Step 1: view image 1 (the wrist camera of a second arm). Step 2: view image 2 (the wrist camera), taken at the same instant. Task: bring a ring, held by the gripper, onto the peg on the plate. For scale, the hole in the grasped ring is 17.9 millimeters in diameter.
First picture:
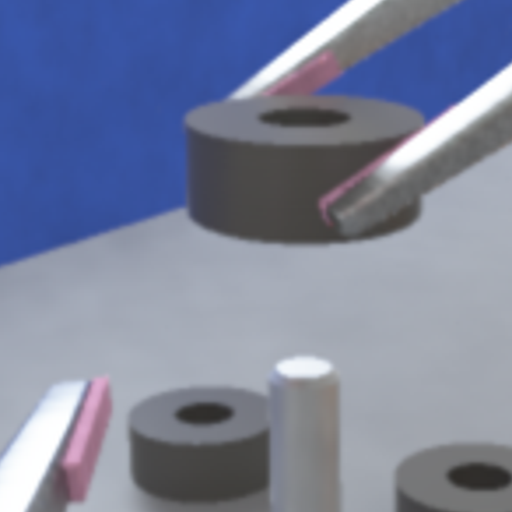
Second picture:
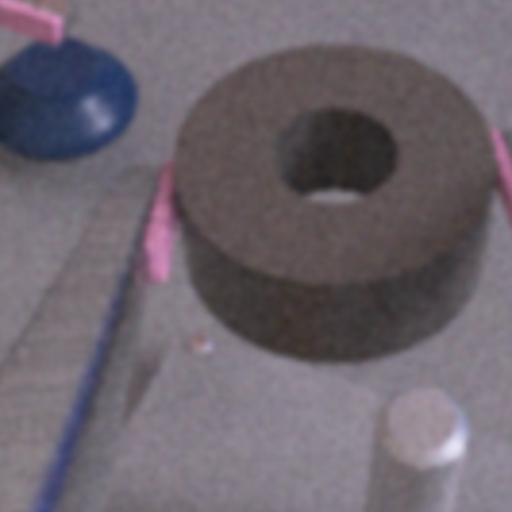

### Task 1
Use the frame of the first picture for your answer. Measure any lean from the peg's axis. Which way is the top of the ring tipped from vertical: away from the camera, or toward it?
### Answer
toward
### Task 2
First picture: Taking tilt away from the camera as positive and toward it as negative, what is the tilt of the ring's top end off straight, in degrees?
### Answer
-2°
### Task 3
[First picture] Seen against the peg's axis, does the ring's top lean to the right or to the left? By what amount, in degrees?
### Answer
right, 1°
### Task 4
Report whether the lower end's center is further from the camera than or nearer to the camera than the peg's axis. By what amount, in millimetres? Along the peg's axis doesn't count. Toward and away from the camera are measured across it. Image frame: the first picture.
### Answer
nearer, 17.3 mm
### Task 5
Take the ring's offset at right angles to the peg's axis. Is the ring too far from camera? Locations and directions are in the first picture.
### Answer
No
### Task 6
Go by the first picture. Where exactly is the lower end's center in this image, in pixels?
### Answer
[304, 210]
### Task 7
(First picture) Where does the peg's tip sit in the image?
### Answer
[304, 367]
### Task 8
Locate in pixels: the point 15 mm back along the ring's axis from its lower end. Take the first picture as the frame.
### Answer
[304, 134]
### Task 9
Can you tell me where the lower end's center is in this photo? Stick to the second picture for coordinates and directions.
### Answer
[334, 236]
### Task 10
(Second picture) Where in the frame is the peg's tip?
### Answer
[422, 418]
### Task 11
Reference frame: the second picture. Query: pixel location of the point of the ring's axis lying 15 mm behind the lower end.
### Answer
[334, 169]
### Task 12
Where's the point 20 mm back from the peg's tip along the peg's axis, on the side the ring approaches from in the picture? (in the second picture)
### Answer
[433, 348]
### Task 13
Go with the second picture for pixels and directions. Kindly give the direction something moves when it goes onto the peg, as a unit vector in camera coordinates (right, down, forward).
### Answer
[-0.03, 0.73, 0.68]
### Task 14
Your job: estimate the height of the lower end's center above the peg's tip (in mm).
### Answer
38.3 mm
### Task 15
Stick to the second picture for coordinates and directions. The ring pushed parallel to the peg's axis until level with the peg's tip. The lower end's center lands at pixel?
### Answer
[325, 381]
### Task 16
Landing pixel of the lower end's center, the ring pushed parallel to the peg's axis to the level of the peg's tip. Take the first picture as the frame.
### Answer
[306, 397]
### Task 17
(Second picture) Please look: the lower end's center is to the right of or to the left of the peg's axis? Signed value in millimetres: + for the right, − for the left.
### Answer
-16.7
